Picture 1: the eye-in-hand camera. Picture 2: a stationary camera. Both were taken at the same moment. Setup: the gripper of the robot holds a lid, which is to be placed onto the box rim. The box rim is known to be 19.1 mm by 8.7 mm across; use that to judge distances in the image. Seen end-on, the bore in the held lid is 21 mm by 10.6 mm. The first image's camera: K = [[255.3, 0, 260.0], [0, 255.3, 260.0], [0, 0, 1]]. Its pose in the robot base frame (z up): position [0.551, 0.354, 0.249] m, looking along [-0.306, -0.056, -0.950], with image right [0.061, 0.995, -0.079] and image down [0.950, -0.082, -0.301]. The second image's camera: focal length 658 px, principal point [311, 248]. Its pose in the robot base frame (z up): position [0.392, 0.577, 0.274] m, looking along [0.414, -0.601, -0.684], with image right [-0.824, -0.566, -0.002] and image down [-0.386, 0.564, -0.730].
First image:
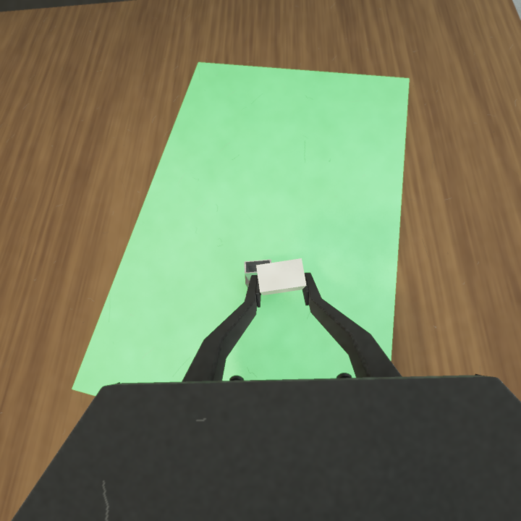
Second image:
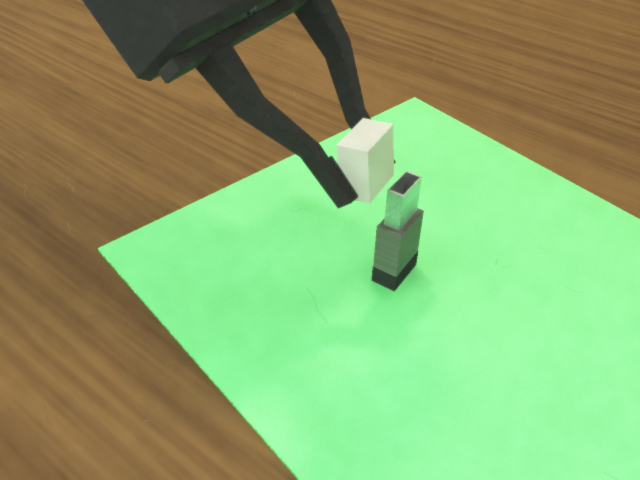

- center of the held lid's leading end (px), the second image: [367, 185]
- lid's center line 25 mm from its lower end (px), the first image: [280, 275]
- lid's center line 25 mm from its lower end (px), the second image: [365, 140]
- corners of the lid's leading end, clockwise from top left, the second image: [365, 168], [394, 175], [369, 204], [340, 196]
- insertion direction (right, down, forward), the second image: [0.00, 0.73, 0.68]

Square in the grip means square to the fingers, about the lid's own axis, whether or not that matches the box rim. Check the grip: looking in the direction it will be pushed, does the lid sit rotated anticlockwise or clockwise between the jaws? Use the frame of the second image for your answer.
It sits rotated anticlockwise between the jaws.
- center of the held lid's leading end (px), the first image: [280, 281]

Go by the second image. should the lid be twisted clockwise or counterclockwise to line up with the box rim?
clockwise

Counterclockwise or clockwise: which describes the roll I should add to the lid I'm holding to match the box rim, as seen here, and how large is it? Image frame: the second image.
Clockwise, 4°.
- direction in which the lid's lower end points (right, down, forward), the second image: [0.09, 0.77, 0.63]
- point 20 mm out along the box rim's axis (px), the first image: [255, 257]

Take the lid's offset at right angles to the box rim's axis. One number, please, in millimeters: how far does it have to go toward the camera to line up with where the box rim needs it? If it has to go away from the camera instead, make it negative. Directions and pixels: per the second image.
-7.8 mm

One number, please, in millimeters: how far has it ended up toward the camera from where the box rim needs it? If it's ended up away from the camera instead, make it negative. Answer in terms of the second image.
+7.8 mm

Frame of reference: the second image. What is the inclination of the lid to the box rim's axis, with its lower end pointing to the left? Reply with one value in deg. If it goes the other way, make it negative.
-6

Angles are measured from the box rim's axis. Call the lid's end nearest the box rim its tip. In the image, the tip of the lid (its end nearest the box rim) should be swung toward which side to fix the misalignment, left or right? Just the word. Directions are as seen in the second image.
left
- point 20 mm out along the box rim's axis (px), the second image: [408, 148]
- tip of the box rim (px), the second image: [404, 183]
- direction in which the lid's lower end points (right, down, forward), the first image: [0.07, 0.20, 0.98]

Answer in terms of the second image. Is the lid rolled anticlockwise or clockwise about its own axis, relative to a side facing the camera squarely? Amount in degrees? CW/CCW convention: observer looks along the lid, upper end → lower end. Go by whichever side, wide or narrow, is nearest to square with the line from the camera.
clockwise, 28°

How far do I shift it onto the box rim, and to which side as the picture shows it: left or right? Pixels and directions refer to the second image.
17.6 mm to the right

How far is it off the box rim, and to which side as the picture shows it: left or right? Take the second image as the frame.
17.6 mm to the left
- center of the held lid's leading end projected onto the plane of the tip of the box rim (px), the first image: [280, 281]
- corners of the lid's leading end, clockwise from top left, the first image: [259, 272], [298, 266], [301, 289], [263, 295]
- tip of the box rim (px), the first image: [257, 266]
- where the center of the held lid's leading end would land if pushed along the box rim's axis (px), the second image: [367, 189]

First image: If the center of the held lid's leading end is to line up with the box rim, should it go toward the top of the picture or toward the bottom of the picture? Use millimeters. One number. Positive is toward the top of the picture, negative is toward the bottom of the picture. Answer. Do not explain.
11.4

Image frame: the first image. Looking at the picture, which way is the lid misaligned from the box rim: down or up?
Down
